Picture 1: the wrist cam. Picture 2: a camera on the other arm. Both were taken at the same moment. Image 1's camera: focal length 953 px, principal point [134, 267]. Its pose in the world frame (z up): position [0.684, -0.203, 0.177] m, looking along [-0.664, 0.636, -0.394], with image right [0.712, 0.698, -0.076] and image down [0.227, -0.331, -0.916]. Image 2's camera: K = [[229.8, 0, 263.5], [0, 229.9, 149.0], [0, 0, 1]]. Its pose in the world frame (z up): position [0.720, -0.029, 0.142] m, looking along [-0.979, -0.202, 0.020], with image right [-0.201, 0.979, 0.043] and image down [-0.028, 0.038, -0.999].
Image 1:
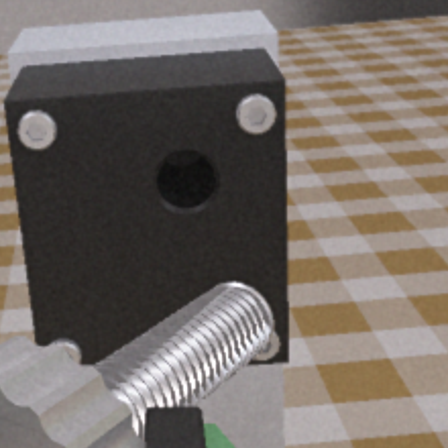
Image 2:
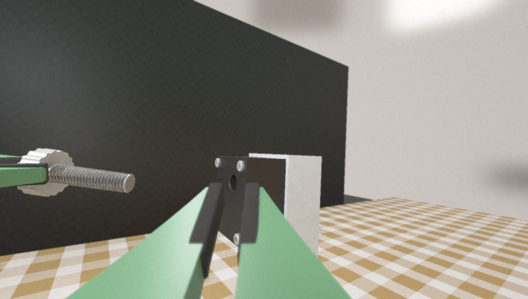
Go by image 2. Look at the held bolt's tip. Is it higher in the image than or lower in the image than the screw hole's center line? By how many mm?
higher, 1.3 mm

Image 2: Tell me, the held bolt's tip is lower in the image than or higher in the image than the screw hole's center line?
higher

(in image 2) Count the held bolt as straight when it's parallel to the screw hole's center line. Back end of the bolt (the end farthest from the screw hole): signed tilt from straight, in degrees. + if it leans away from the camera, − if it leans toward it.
31°

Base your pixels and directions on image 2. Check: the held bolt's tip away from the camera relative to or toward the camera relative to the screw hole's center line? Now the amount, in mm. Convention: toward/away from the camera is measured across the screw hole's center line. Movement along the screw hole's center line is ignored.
toward, 4.0 mm

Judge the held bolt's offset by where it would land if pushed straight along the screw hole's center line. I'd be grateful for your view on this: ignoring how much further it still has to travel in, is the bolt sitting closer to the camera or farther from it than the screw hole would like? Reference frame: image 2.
closer

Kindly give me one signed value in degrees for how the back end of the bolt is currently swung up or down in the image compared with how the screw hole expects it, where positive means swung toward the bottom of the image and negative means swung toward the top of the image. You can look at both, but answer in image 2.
-9°

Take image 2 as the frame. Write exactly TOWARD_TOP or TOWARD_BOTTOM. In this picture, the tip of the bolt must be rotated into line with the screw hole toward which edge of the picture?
TOWARD_TOP
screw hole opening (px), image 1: [186, 182]
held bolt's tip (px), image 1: [239, 318]
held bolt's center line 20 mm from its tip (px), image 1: [155, 379]
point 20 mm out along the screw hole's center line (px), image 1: [192, 220]
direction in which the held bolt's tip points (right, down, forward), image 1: [0.53, -0.28, 0.80]
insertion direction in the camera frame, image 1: [0.00, -0.40, 0.92]
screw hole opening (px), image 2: [232, 182]
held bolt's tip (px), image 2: [130, 183]
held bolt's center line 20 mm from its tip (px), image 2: [92, 178]
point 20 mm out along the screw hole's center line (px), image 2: [203, 183]
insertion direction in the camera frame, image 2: [0.84, 0.05, 0.54]
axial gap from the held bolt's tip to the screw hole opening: 60.2 mm
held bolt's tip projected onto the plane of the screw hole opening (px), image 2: [235, 180]
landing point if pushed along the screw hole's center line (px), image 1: [206, 171]

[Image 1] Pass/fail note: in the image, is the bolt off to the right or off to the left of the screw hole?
Off to the right

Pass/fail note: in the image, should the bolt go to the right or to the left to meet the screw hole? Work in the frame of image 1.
To the left
